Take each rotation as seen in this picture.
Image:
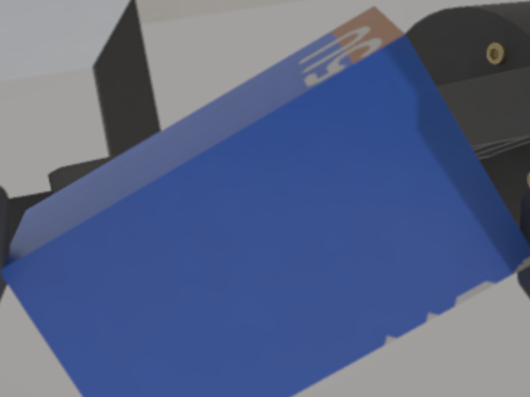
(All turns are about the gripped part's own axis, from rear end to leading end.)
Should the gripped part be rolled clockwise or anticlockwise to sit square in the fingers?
Clockwise

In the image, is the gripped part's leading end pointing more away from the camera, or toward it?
Away

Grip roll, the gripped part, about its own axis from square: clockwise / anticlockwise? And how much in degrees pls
Anticlockwise, 31°
